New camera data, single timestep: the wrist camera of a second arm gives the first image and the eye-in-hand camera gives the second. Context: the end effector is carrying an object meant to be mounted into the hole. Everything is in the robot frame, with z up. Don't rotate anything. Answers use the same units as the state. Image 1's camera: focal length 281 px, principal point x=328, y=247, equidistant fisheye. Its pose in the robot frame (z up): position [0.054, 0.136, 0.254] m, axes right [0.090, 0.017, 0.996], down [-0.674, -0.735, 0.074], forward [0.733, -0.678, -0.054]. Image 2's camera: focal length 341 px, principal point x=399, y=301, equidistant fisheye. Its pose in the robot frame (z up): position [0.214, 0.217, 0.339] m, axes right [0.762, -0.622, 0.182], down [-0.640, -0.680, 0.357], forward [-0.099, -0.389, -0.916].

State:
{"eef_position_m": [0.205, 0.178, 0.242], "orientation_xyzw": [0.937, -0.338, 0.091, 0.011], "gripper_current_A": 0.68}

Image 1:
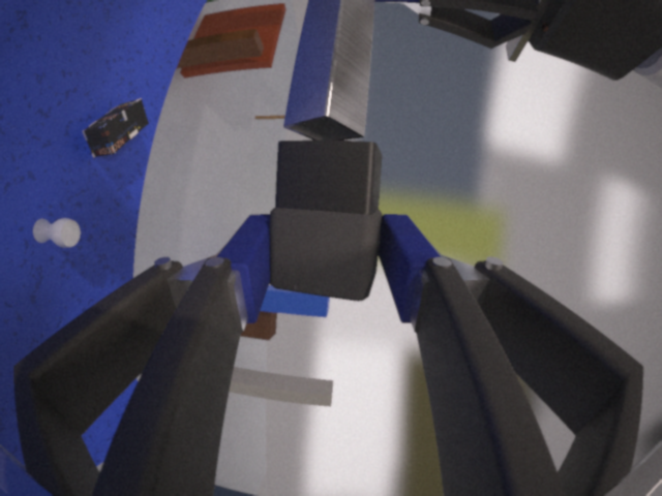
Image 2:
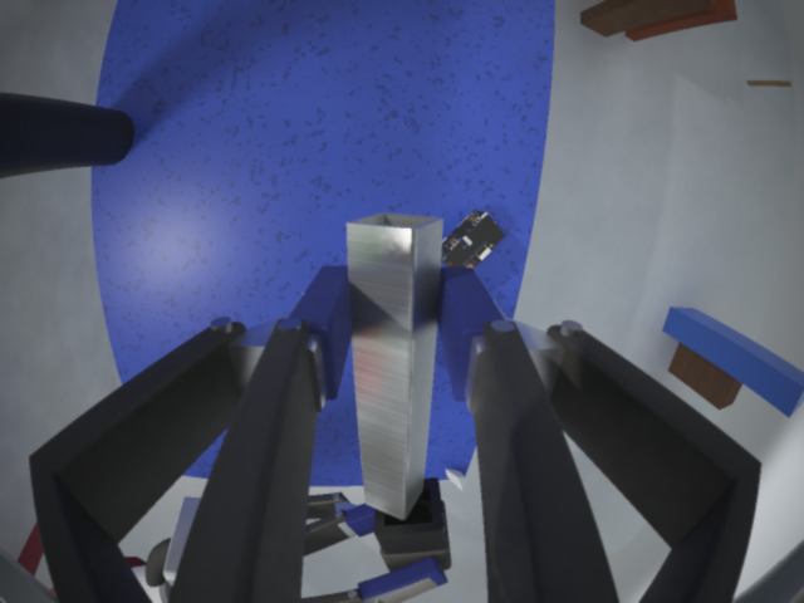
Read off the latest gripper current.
0.68 A
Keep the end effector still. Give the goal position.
[0.205, 0.178, 0.242]
